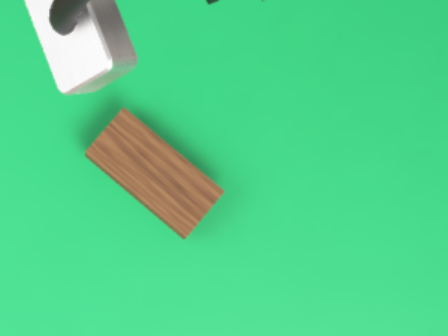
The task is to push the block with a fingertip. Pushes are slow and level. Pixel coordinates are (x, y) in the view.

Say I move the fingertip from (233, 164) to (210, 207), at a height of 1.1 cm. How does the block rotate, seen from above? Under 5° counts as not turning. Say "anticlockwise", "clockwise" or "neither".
clockwise
